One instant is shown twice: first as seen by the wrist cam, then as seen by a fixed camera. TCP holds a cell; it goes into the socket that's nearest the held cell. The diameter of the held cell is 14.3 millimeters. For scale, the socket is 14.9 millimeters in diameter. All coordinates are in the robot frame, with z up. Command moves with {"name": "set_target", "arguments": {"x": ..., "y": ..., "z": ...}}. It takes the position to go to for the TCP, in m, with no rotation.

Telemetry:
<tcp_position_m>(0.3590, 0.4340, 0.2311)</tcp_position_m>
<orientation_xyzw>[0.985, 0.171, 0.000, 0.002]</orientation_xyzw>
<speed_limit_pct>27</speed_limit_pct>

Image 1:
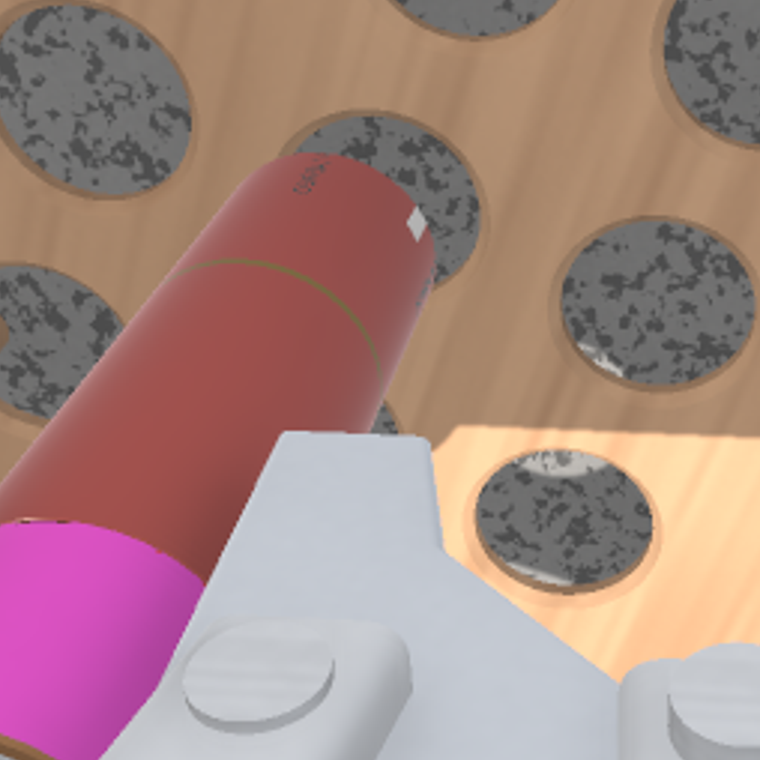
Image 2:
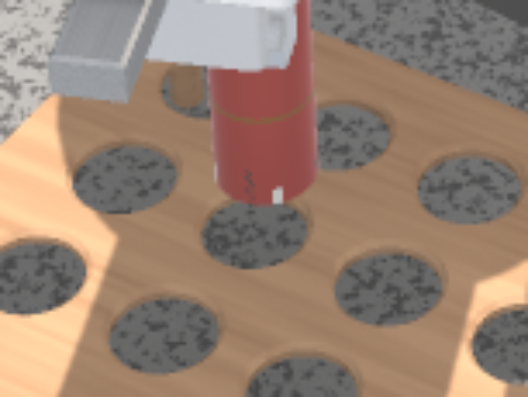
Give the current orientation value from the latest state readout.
[0.985, 0.171, 0.000, 0.002]

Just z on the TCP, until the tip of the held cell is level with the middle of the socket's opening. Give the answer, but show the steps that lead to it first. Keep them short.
Now at (0.3590, 0.4340, 0.2311)
Move by (0.0000, 0.0000, -0.0103)
x: 0.3590 + 0.0000 = 0.3590
y: 0.4340 + 0.0000 = 0.4340
z: 0.2311 - 0.0103 = 0.2208
So: {"name": "set_target", "arguments": {"x": 0.3590, "y": 0.4340, "z": 0.2208}}

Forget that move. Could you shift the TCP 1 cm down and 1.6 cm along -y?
{"name": "set_target", "arguments": {"x": 0.3590, "y": 0.4180, "z": 0.2211}}
